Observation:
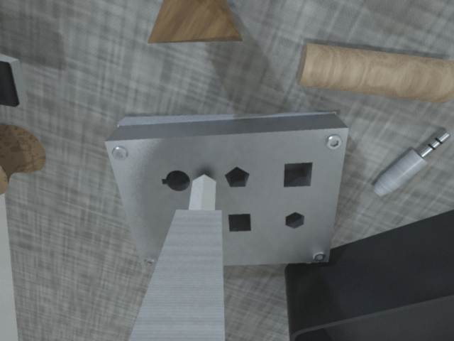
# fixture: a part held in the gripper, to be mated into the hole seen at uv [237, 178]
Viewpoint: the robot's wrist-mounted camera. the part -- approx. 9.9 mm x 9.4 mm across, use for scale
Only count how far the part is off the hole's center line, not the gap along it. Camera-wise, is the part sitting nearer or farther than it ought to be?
farther
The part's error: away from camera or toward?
Away from the camera.
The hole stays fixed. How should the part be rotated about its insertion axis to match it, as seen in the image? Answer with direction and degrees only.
counterclockwise 5.4 degrees
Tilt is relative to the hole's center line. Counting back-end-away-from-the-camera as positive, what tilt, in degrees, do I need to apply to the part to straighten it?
-7.6 degrees
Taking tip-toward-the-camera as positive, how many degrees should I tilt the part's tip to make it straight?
-7.6 degrees
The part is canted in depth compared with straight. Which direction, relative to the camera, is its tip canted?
Toward the camera
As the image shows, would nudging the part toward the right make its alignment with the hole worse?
No
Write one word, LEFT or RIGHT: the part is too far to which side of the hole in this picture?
LEFT
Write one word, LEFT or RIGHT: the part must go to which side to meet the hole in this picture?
RIGHT
